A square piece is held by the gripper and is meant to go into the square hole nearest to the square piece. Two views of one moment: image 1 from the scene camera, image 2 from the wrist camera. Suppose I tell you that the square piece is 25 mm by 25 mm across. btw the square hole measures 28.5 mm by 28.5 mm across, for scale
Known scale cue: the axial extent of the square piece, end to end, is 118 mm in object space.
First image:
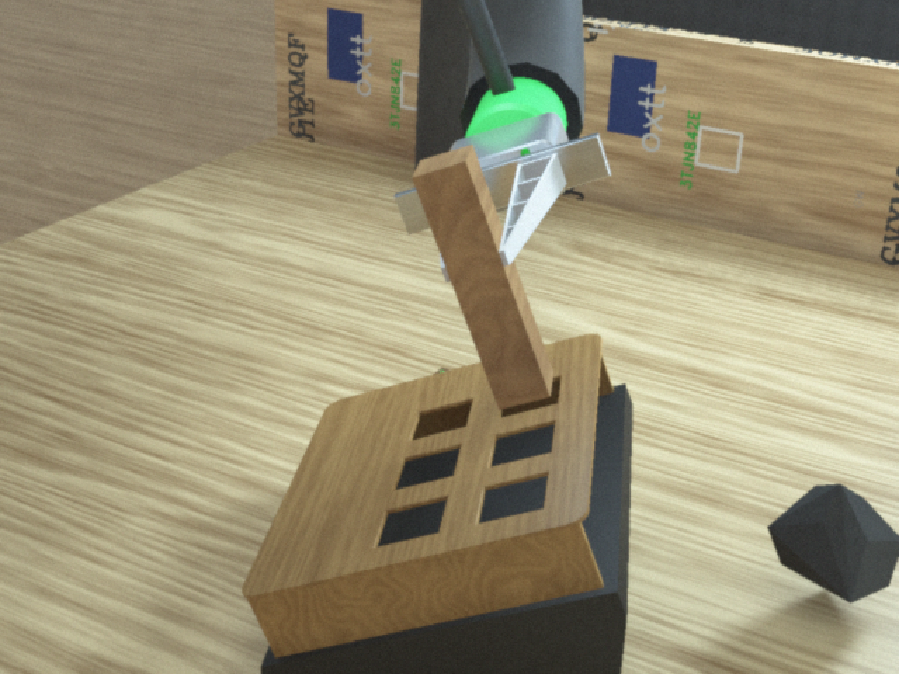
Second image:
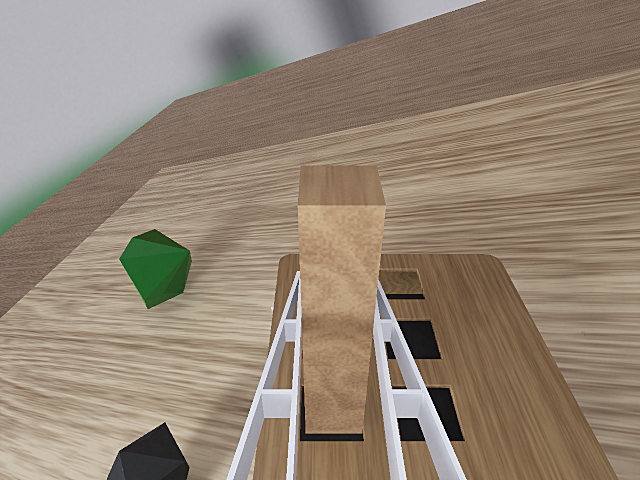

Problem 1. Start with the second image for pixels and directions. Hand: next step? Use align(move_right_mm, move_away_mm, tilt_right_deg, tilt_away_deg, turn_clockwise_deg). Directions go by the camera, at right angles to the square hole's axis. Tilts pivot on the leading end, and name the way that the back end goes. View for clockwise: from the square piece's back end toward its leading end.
align(-0.9, 0.3, 0, 0, 0)
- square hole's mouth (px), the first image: (530, 396)
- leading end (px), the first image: (526, 391)
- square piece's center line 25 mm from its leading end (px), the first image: (509, 344)
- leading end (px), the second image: (333, 408)
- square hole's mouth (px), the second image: (331, 411)
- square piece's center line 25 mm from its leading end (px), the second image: (334, 374)
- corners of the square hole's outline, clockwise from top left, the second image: (301, 385), (359, 385), (363, 440), (299, 440)
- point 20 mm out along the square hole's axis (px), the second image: (331, 385)
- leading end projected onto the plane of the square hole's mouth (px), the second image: (333, 411)
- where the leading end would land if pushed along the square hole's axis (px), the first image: (528, 396)
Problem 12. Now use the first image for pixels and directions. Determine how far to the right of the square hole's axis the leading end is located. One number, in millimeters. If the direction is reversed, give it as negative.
-0.8
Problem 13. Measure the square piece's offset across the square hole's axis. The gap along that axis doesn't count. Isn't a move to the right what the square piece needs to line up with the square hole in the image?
Yes
